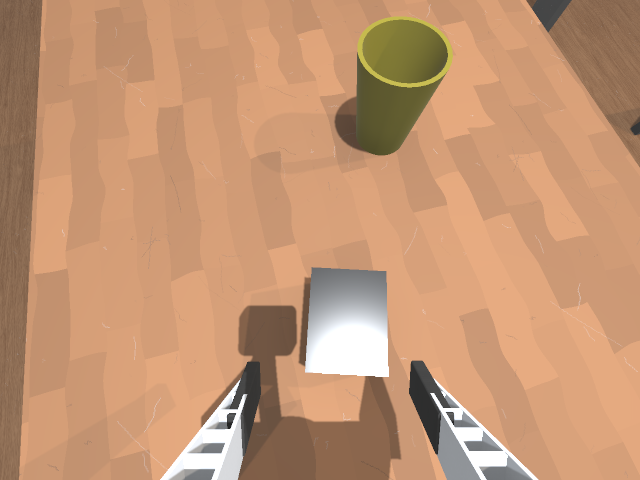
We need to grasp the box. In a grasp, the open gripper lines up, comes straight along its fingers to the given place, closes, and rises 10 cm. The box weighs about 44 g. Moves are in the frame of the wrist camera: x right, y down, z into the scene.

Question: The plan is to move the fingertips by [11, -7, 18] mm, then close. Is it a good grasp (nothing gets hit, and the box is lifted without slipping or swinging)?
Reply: No

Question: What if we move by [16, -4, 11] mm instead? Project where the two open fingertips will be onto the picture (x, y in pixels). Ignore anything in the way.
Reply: [293, 361] and [432, 360]

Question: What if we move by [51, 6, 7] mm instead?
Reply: [354, 383] and [497, 382]

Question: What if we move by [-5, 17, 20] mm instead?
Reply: [259, 392] and [392, 391]

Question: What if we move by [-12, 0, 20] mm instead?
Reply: [247, 362] and [379, 362]

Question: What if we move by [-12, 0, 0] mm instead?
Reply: [238, 378] and [387, 377]

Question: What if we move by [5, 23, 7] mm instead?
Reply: [271, 414] and [414, 413]

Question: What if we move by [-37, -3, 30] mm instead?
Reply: [210, 351] and [336, 351]

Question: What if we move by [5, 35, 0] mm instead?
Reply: [270, 443] and [419, 442]
